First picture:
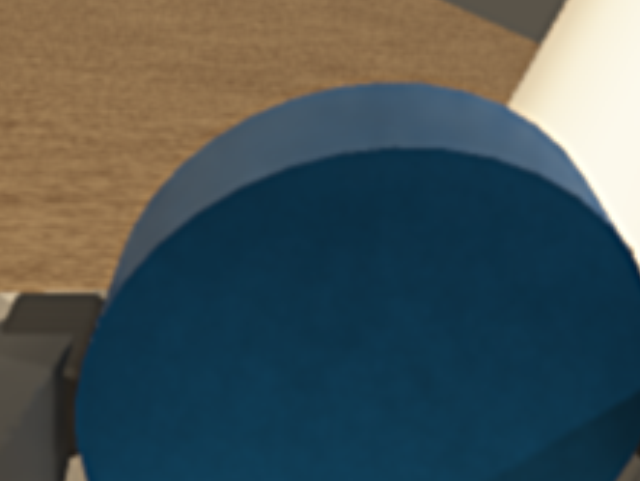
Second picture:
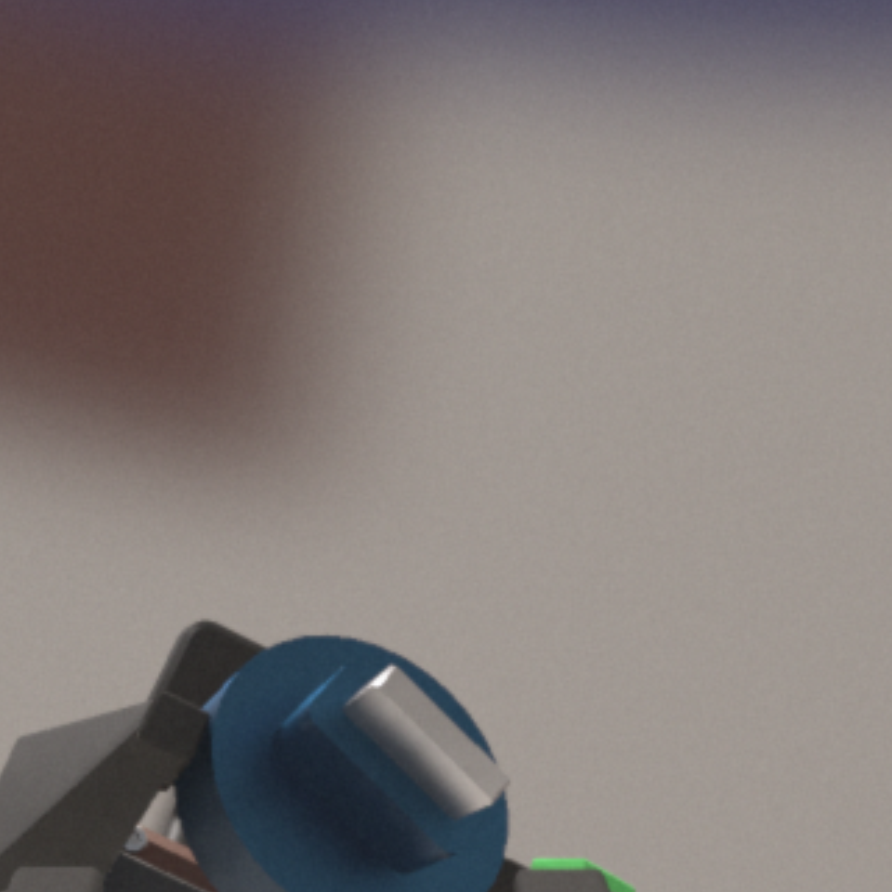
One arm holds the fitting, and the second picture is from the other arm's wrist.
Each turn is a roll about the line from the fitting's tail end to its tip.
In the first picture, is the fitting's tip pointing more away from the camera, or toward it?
Away
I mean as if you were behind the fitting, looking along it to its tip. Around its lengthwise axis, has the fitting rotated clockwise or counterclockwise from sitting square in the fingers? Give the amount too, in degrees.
Counterclockwise, 19 deg
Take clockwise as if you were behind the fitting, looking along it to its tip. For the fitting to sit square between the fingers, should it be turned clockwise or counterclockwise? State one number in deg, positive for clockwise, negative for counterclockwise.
19
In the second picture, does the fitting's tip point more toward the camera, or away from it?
Toward
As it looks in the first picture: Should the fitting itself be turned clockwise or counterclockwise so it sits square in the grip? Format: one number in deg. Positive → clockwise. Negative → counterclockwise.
19
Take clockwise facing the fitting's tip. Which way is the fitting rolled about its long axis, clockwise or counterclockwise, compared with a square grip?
Clockwise
